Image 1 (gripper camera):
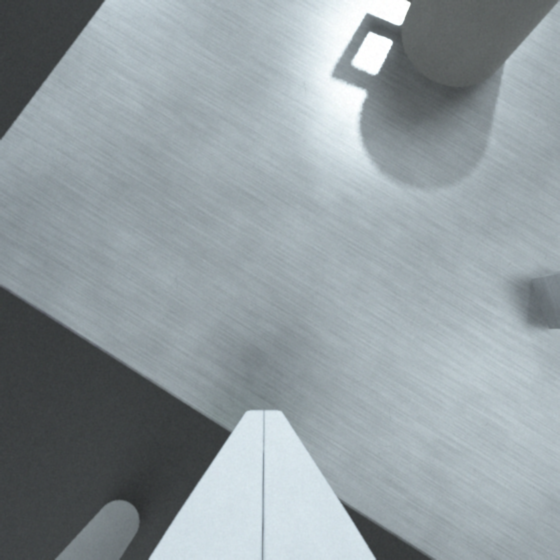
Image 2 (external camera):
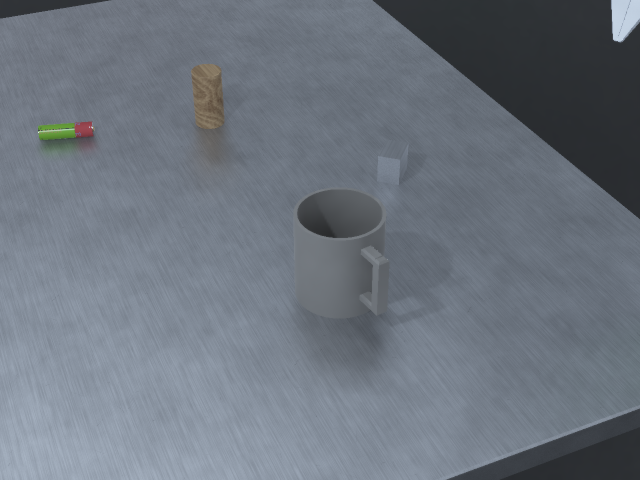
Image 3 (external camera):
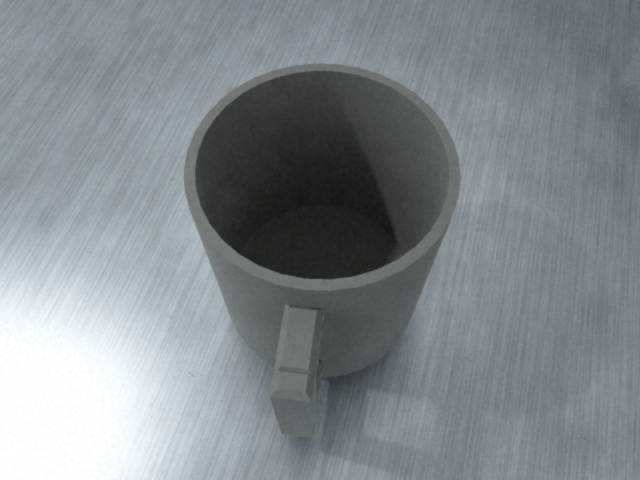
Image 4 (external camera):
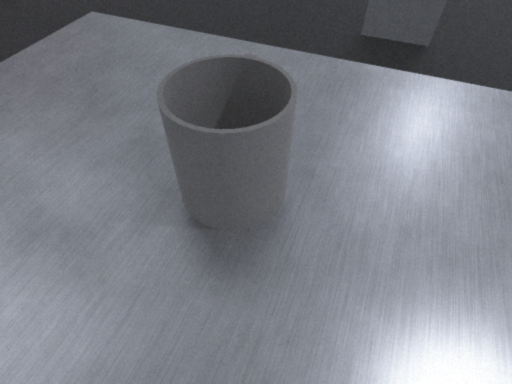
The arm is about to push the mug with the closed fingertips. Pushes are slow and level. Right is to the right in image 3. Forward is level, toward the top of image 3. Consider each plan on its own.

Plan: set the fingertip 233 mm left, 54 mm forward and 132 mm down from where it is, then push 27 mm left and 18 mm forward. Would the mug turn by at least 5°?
Yes

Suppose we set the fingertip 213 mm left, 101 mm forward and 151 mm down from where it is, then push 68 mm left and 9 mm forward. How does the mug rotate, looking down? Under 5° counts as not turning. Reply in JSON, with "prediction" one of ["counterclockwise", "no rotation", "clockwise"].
{"prediction": "counterclockwise"}

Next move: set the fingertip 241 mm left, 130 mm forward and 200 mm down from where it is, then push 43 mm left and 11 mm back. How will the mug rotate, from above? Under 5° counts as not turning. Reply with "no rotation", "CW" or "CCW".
CCW
